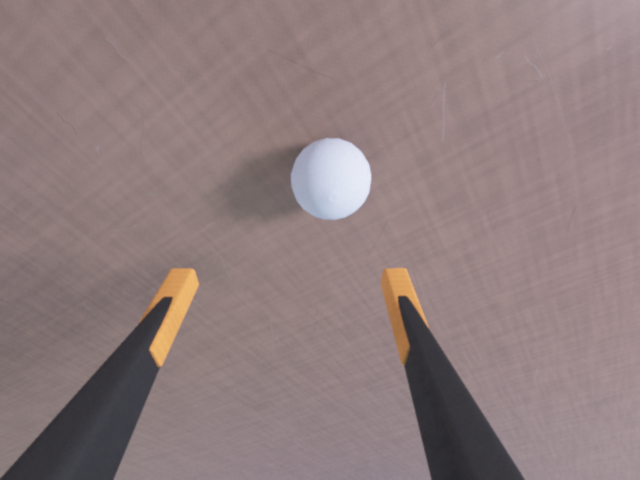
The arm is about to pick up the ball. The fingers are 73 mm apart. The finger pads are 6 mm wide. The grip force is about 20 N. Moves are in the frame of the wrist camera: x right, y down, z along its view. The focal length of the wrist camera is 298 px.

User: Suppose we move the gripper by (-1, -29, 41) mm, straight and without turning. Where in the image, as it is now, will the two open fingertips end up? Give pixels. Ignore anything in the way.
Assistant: (227, 212) and (364, 213)

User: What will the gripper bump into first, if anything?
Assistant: Nothing

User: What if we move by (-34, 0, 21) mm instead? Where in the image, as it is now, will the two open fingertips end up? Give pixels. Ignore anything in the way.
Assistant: (142, 271) and (299, 271)

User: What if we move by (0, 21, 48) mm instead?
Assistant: (232, 303) and (363, 303)
